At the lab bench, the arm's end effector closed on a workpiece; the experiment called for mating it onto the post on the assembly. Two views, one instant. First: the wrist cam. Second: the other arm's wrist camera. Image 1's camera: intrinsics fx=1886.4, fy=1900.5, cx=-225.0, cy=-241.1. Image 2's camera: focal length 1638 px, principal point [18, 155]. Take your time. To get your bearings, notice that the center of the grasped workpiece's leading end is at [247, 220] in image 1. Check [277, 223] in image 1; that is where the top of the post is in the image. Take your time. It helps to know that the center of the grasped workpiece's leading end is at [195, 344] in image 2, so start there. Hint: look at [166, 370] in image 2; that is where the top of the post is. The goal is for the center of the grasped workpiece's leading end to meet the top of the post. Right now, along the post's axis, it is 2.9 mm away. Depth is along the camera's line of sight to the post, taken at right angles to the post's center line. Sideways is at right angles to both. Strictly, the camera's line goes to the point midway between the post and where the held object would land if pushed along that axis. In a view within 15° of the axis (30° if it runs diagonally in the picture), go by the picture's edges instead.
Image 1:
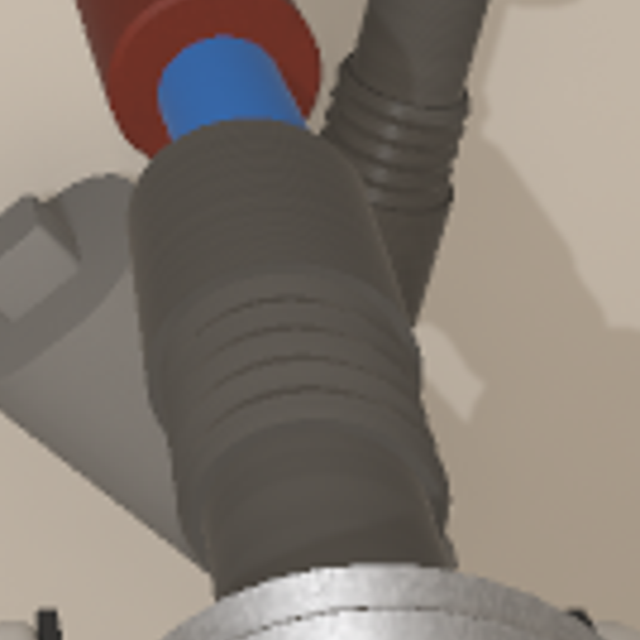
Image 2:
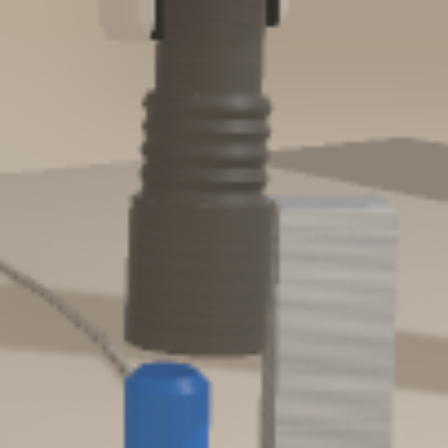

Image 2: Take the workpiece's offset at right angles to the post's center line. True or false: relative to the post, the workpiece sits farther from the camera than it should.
True
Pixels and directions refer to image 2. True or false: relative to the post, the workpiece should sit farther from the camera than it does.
False
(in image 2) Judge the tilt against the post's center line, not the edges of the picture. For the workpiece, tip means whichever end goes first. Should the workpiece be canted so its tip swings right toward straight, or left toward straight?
Right
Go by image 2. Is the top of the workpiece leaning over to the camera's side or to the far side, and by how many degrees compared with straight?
To the far side, 6 degrees.
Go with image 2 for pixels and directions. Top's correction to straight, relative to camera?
6° toward the camera.
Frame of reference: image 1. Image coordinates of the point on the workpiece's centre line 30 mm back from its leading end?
[314, 516]
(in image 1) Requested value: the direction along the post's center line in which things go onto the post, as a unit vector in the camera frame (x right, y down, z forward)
[0.00, -0.33, 0.94]
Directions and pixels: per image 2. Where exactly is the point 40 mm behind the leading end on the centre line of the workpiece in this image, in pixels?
[211, 13]
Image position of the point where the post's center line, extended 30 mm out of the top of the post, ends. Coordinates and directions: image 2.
[169, 123]
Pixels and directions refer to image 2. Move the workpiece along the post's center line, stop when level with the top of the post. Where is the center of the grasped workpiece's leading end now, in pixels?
[194, 367]
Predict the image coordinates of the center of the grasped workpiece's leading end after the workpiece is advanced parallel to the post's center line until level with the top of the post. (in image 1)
[238, 198]
